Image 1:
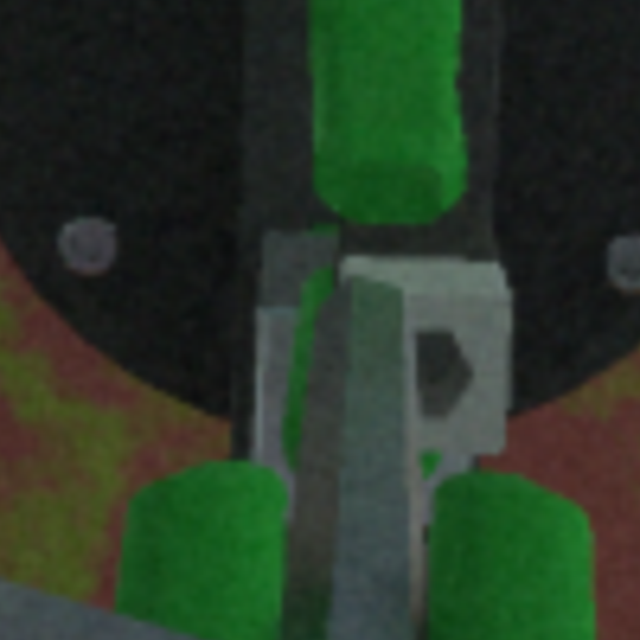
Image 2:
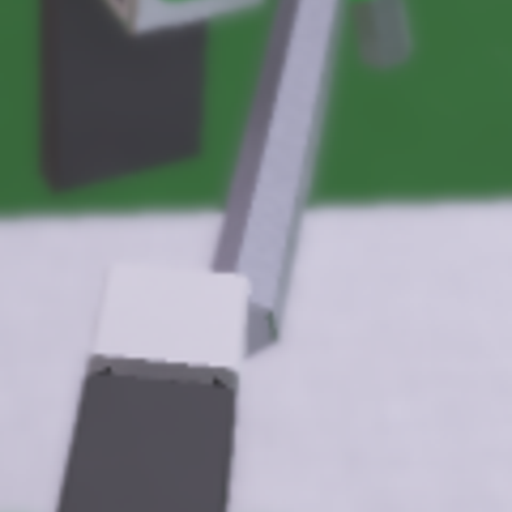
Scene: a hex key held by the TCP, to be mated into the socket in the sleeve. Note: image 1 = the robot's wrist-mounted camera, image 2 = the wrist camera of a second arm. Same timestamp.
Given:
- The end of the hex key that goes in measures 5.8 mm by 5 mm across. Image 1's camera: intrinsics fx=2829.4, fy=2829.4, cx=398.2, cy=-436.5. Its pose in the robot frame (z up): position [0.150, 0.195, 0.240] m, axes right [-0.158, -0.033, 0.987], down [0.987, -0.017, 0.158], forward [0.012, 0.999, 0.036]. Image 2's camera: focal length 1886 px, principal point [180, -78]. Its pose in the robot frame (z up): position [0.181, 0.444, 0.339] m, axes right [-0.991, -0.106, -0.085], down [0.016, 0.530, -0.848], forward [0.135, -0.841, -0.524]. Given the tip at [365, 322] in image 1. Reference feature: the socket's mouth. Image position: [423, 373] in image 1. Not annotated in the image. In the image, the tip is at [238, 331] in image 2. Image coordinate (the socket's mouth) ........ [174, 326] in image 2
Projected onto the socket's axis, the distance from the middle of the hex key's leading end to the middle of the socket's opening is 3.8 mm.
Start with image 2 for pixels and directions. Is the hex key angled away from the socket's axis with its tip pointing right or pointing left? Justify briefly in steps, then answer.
Tip at [238, 331]
30 mm back along its center line: [296, 74]
If it were straight, that would be at [268, 62]
The difference has a component of 29.1 px right
At about 12.62 px/mm, that's 29.1 / 12.62 = 2.3 mm
Its back end leans asin(2.3 / 30) = 4° that way, so its tip points left
So: Left

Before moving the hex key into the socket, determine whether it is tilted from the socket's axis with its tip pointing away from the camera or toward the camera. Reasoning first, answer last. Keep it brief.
Tip at [238, 331]
30 mm back along its center line: [296, 74]
If it were straight, that would be at [268, 62]
The difference has a component of 8.1 px away from the camera
At about 10.15 px/mm, that's 8.1 / 10.15 = 0.8 mm
Its back end leans asin(0.8 / 30) = 2° that way, so its tip points toward the camera
So: Toward

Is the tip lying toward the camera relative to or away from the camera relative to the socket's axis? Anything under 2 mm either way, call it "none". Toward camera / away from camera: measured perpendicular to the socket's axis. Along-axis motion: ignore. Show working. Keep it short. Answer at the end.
Image 2: tip at [238, 331], socket at [174, 326]
Image 1: tip at [365, 322], socket at [423, 373]
Let g be the gap along the axis, d the offset away from image 2's camera, and s the offset to the right in image 2
s ≈ 4.1 mm
In image 2 it looks 0.3 mm out along the axis: 0.7 g - 0.71 d + 0.02 s = 0.3
In image 1 it looks -2.8 mm across the axis (right is positive): -0.99 d + 0.11 s = -2.8
Solving: g = 3.6 mm, d = 3.3 mm
So: Away

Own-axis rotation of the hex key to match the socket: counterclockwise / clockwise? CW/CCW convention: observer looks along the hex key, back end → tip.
Counterclockwise
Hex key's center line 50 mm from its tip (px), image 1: [354, 593]
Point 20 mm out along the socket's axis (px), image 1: [439, 493]
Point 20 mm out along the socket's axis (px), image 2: [204, 130]
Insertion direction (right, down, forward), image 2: [-0.11, 0.53, -0.84]
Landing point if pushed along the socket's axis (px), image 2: [233, 372]
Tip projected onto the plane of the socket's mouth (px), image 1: [364, 304]

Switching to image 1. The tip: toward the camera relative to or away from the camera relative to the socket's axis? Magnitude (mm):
Toward, 4.4 mm

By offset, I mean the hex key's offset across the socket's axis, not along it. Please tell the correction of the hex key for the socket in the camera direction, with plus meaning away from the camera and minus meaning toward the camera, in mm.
+4.4 mm
